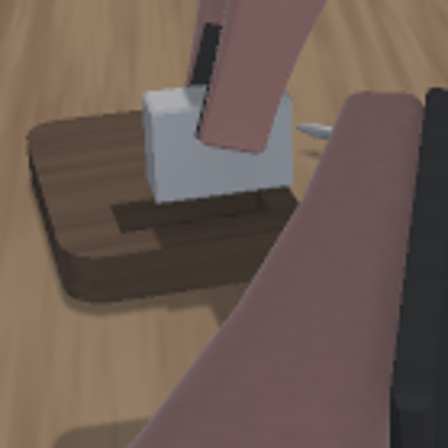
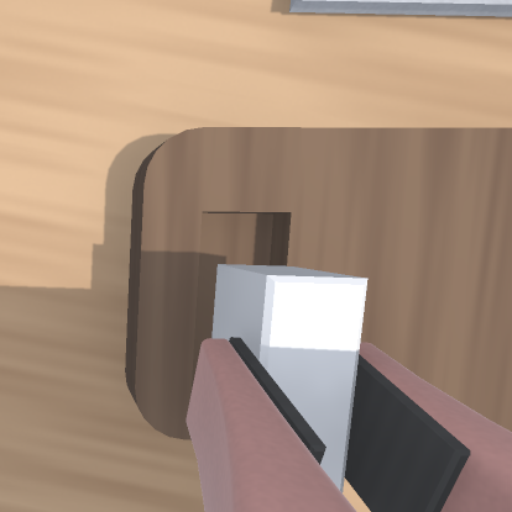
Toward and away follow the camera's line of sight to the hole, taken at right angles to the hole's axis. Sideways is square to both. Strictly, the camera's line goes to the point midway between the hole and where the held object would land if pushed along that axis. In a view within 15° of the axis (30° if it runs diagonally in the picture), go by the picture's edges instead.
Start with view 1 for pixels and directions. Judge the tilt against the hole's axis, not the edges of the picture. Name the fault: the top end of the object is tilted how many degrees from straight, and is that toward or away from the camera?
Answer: 3 degrees toward the camera

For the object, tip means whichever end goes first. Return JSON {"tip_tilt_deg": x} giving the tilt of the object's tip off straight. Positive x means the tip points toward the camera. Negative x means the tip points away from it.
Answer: {"tip_tilt_deg": -3}

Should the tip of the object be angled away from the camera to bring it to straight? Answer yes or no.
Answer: no

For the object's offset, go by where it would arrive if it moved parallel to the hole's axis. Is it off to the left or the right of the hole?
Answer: right

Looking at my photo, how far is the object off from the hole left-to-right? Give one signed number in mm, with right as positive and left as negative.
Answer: +7.1 mm

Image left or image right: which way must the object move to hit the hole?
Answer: Image left

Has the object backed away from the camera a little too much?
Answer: Yes

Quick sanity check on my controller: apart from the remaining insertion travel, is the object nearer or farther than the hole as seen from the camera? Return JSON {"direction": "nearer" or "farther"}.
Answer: {"direction": "farther"}

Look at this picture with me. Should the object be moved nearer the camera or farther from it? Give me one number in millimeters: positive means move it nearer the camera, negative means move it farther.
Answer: +0.9 mm
